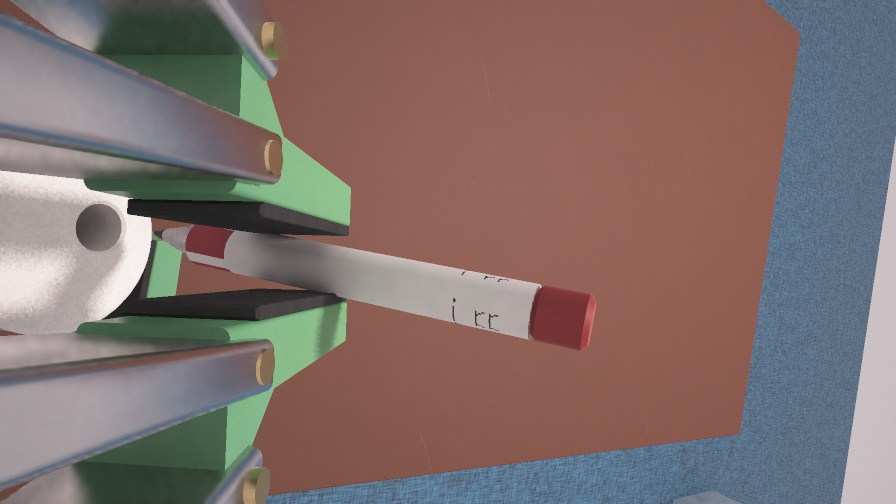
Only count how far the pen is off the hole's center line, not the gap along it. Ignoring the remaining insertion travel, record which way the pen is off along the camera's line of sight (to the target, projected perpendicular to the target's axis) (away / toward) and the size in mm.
Away, 5 mm
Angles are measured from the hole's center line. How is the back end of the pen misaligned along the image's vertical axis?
Tilted down
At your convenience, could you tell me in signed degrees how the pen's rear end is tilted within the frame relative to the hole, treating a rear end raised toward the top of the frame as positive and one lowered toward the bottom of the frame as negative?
-4.7°
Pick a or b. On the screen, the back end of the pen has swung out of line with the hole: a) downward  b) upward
a
